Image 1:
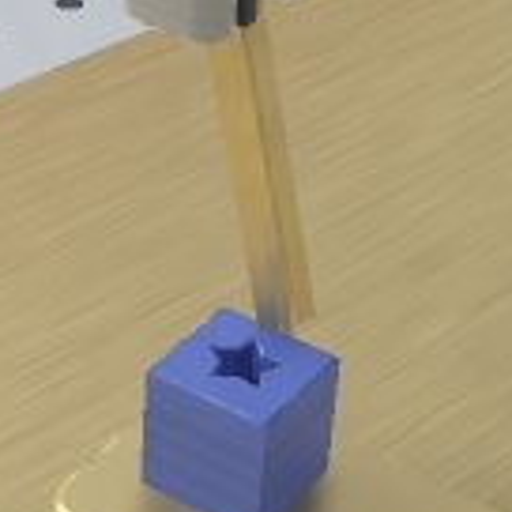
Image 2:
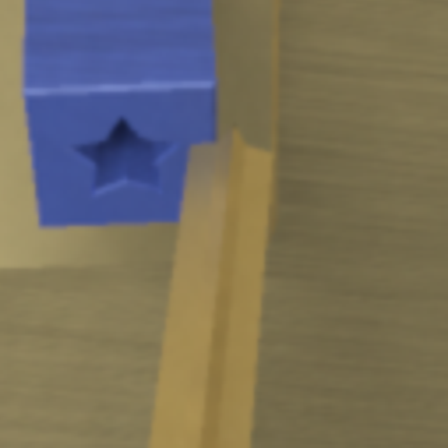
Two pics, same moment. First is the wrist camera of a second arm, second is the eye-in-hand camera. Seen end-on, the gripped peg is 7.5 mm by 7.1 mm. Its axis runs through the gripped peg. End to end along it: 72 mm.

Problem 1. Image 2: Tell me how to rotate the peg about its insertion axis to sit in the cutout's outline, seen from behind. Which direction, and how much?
Counterclockwise, 6 degrees
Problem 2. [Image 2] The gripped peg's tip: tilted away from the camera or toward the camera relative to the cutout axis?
away
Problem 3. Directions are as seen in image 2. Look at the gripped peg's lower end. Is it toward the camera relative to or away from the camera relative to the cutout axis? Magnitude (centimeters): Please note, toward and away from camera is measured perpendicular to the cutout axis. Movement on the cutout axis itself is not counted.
0.0 cm
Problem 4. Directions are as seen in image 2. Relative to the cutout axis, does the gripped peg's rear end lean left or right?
left
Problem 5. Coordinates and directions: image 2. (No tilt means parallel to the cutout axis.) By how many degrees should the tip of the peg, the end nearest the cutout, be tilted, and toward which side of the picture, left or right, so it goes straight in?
6° to the left
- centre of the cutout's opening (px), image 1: x=244, y=361
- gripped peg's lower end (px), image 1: x=285, y=318
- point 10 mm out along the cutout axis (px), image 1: x=249, y=296
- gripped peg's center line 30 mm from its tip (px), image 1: x=249, y=115
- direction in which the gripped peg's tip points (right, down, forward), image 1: [0.16, 0.85, 0.51]
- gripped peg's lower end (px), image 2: x=230, y=160
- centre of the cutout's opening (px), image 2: x=124, y=160
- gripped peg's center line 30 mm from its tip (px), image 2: x=207, y=371
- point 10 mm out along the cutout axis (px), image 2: x=126, y=240
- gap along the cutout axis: 0.1 cm
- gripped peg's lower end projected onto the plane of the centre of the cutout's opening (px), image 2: x=229, y=153
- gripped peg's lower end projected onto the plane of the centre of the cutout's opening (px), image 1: x=284, y=324
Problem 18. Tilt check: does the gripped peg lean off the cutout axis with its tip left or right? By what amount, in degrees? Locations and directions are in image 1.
right, 12°
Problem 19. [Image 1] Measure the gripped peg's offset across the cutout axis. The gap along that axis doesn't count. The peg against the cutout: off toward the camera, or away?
away
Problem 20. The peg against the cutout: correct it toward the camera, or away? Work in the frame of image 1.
toward the camera
